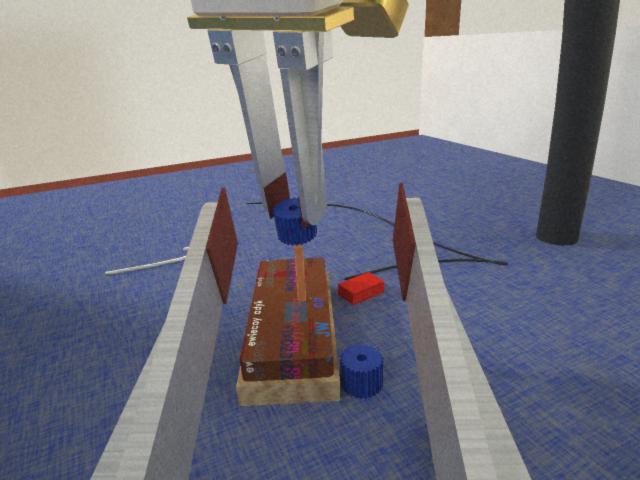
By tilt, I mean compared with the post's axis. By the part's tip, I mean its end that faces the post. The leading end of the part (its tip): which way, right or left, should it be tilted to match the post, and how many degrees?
Left, 4°

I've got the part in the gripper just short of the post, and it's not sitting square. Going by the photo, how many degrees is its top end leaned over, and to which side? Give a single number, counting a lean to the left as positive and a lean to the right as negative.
4°

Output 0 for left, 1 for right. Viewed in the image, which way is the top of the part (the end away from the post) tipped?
0

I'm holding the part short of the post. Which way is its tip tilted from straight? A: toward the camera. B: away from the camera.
B

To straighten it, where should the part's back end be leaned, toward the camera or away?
It should be leaned away from the camera.
